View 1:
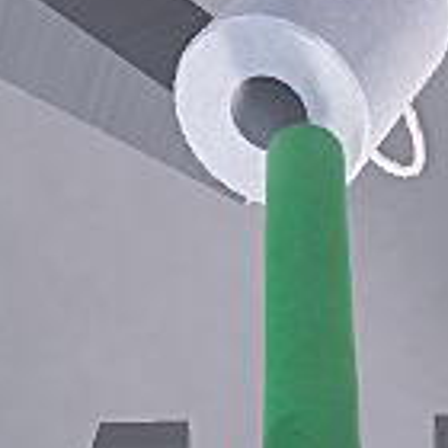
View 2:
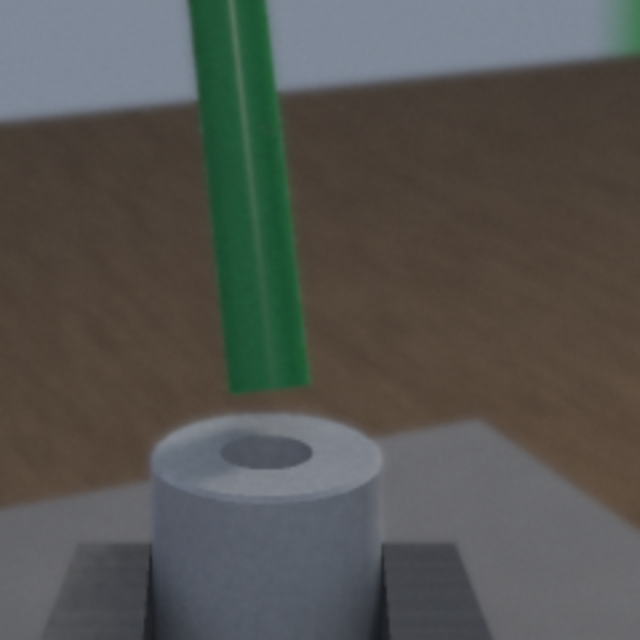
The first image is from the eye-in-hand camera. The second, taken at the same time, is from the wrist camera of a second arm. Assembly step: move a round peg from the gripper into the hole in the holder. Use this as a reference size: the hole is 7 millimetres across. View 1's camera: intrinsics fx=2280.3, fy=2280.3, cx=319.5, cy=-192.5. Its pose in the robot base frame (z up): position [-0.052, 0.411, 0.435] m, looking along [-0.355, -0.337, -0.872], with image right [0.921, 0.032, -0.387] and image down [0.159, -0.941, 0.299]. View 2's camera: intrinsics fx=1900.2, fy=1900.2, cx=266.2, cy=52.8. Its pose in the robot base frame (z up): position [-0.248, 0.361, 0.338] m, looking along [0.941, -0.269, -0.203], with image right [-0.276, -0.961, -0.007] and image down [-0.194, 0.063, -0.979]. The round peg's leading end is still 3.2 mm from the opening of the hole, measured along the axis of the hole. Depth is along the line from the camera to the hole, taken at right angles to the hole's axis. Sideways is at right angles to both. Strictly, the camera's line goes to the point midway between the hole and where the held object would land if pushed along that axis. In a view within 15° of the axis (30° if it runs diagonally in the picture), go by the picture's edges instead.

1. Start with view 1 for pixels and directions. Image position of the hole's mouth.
(268, 114)

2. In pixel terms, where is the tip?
(305, 158)

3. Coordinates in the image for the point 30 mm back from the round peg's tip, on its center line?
(310, 372)

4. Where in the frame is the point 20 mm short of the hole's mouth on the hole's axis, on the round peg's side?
(168, 231)

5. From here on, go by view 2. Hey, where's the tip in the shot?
(269, 390)

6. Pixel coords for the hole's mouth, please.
(266, 452)

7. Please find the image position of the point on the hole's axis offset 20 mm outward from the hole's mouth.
(266, 193)

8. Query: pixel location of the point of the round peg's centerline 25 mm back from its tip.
(235, 75)

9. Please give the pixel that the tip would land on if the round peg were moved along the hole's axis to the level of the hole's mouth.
(269, 429)

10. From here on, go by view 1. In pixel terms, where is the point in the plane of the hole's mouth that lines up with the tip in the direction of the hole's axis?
(319, 141)

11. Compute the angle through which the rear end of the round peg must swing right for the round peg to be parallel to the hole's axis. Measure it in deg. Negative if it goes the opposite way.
-18

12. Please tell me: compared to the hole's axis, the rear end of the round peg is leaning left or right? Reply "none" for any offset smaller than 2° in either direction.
Right

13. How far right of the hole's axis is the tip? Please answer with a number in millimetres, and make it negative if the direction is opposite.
4.6
